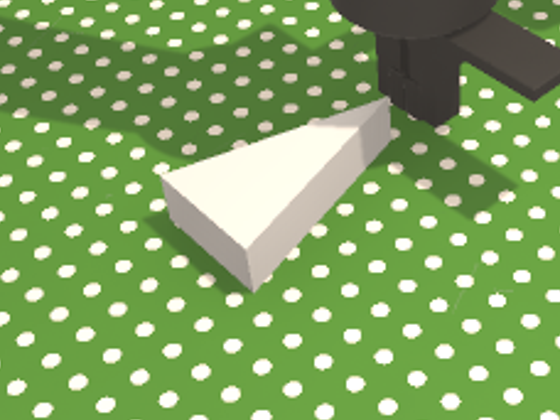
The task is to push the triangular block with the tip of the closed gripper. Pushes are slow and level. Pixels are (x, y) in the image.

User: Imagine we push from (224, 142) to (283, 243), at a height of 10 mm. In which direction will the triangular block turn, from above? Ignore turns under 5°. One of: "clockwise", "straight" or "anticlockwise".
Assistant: anticlockwise
